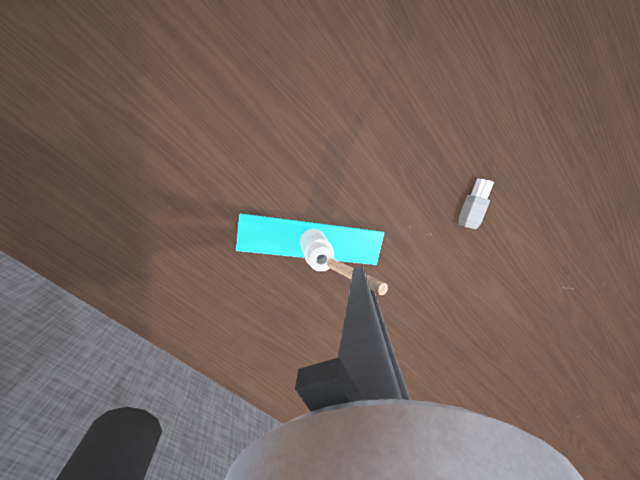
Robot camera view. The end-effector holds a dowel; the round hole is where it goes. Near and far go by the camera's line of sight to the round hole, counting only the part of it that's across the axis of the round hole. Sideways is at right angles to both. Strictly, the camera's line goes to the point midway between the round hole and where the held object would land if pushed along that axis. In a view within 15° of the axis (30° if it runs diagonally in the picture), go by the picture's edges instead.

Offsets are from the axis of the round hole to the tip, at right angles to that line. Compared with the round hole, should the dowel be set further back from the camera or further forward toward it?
Further forward

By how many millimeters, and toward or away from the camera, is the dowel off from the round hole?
5 mm away from the camera.

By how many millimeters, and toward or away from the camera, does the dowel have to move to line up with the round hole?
5 mm toward the camera.

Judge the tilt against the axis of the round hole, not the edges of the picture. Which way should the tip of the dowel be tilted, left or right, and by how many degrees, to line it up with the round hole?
Right, 20.9 degrees

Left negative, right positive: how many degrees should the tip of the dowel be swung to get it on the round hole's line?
20.9°

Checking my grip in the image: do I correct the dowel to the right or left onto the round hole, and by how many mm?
Left, 5 mm

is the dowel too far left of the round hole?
no

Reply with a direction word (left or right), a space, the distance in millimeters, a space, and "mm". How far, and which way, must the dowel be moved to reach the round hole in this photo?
left 5 mm
